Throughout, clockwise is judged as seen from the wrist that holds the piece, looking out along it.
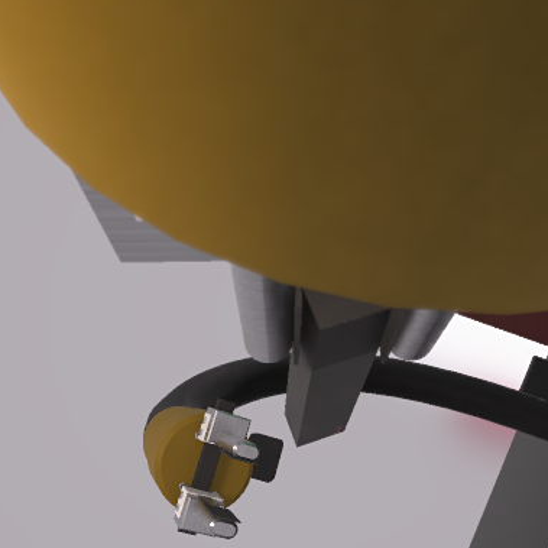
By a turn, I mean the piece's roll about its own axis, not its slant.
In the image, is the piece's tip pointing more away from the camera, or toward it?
Away

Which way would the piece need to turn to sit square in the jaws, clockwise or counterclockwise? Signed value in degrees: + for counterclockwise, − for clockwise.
-18.5
